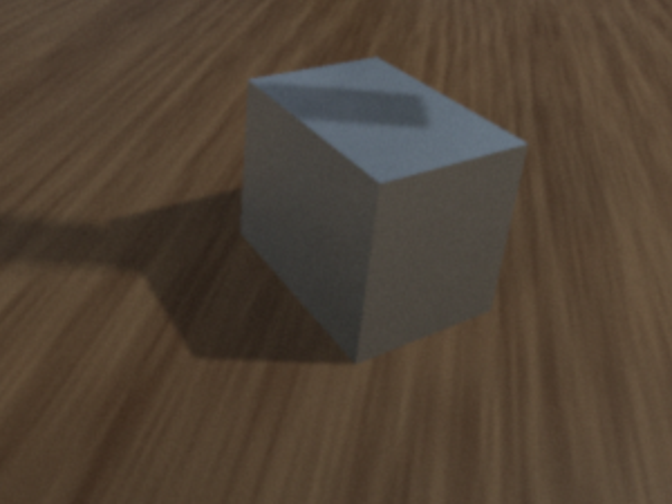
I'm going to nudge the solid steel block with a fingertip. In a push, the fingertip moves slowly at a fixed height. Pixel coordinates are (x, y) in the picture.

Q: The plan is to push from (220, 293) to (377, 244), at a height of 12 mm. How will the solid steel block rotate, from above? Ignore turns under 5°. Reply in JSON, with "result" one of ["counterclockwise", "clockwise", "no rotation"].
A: {"result": "counterclockwise"}

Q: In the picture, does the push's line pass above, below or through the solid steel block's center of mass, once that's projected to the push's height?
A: Below it

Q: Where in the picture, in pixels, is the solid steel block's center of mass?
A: (367, 193)

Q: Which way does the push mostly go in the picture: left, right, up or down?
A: right
